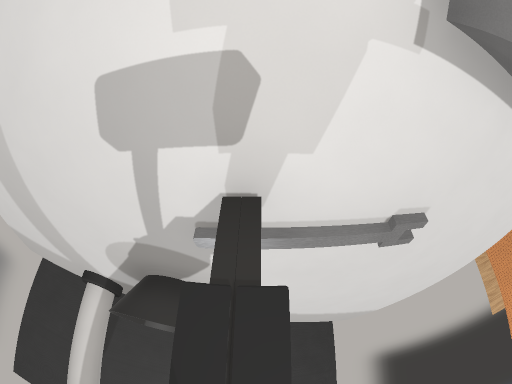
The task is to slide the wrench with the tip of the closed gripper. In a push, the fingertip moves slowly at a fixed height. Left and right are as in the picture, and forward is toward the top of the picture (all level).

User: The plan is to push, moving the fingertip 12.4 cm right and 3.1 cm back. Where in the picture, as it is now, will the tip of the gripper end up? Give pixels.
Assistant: (399, 230)

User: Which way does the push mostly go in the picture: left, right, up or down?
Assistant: right

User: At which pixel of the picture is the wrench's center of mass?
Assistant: (331, 236)

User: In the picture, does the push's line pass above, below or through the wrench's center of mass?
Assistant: Above it

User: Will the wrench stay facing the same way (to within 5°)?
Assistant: No.

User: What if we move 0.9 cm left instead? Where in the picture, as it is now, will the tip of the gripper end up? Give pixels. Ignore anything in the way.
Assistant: (227, 206)

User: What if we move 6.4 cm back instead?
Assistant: (246, 255)
